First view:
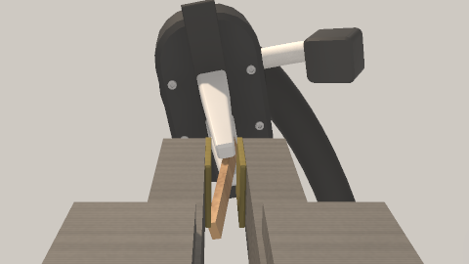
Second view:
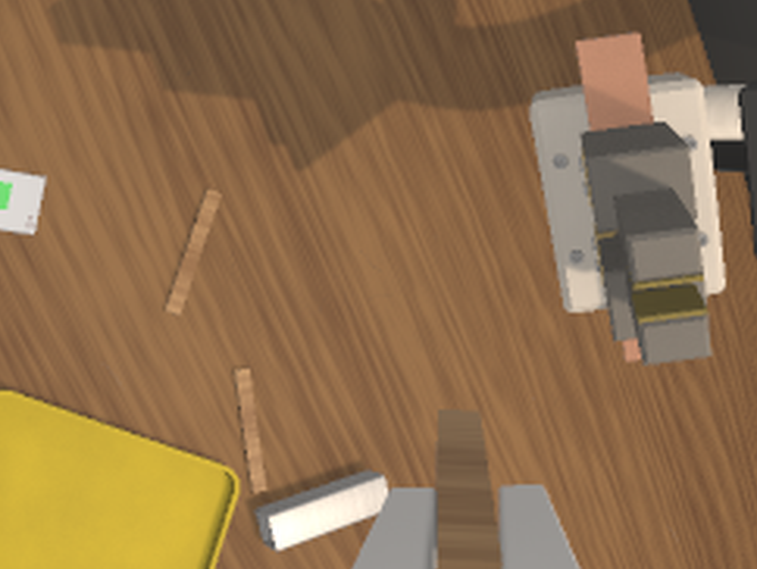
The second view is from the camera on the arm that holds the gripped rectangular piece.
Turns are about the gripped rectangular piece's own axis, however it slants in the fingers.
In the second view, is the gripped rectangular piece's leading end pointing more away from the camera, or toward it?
away
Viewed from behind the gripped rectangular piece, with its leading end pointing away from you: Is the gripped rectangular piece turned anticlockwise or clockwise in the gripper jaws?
clockwise
